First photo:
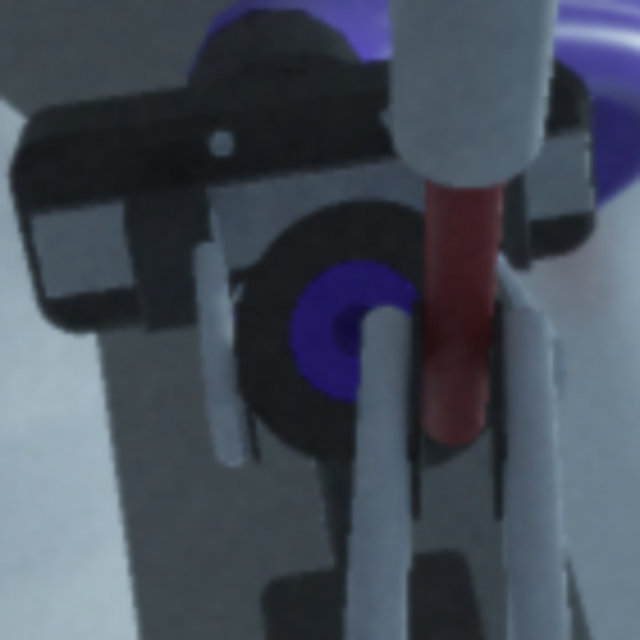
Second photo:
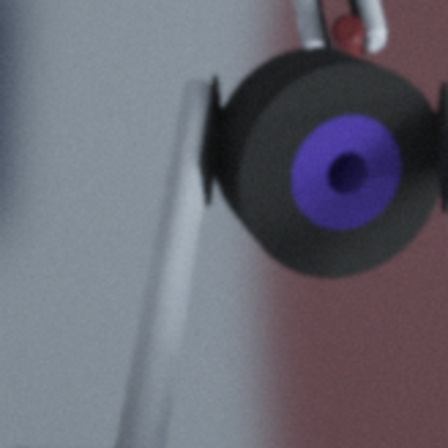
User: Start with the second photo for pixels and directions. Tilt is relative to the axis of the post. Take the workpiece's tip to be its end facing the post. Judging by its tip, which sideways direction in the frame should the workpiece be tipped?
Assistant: Right
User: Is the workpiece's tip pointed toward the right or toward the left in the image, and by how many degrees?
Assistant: Toward the left, 21.6°
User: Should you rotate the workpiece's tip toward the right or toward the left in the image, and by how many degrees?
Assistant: Toward the right, 21.6°
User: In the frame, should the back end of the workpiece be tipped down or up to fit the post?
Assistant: up
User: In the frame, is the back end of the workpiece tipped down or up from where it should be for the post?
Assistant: down
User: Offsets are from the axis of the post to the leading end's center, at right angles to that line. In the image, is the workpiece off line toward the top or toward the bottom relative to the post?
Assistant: Toward the bottom
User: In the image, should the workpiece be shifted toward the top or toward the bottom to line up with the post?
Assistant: Toward the top
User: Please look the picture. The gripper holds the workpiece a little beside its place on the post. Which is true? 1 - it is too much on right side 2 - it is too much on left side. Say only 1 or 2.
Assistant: 2
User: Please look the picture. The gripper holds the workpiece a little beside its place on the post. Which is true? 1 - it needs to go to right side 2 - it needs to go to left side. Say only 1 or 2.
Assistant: 1
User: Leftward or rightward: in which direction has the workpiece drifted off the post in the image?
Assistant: Leftward
